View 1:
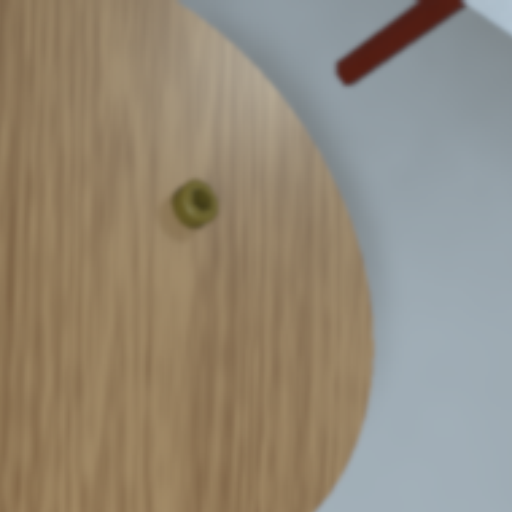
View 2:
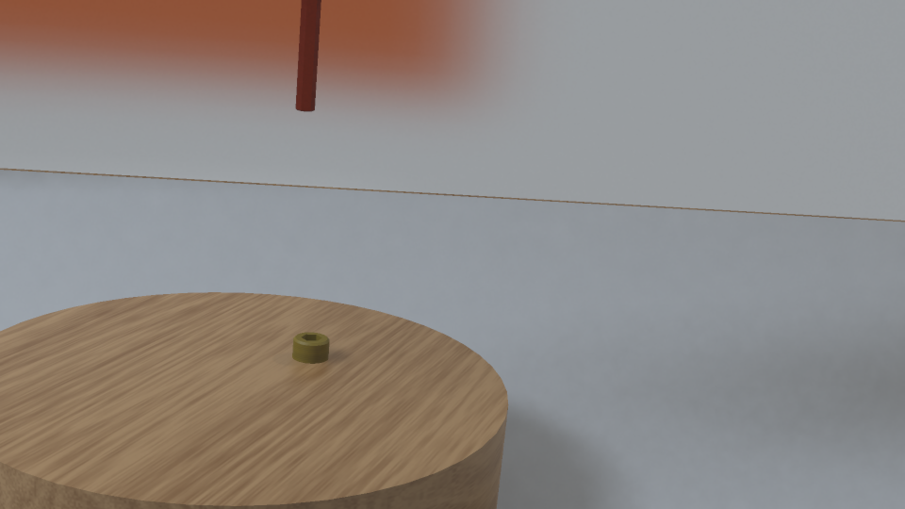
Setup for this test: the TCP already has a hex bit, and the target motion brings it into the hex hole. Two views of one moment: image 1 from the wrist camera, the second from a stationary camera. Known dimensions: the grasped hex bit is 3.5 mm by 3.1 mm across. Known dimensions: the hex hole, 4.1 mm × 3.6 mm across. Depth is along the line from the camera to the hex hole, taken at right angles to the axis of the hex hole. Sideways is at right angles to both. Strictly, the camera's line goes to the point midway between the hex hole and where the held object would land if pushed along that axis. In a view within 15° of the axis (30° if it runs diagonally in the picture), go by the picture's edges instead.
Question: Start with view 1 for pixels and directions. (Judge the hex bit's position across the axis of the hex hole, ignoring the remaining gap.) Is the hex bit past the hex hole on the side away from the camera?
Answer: No
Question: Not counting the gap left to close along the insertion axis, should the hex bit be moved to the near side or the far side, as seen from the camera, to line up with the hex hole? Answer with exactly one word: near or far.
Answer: far
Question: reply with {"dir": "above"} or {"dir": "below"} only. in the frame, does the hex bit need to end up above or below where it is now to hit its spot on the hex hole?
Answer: {"dir": "below"}
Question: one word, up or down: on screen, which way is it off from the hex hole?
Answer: up
